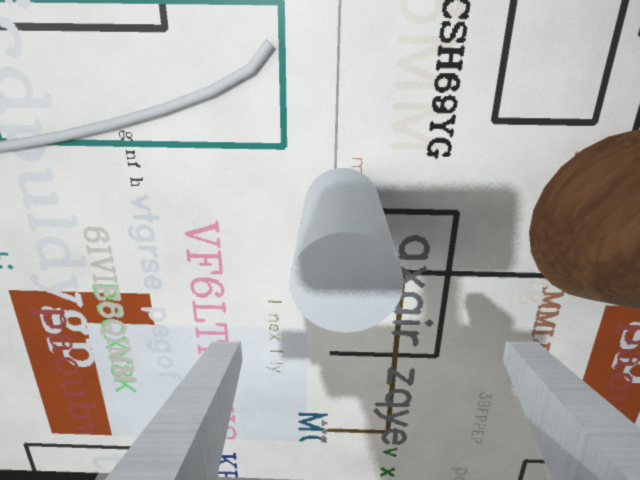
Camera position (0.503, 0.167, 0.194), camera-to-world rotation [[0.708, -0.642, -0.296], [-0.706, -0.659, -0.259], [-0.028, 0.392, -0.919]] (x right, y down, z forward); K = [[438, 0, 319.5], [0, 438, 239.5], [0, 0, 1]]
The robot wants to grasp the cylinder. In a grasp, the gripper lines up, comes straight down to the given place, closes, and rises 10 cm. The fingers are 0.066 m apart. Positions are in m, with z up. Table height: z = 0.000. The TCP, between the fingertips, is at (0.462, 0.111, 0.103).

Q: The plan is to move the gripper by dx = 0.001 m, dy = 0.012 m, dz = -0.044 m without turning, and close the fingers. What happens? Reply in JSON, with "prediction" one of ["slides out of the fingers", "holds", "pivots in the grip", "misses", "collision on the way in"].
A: {"prediction": "holds"}

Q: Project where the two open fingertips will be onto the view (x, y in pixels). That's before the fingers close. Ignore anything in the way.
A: (243, 246) and (440, 245)

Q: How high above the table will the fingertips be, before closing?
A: 0.059 m
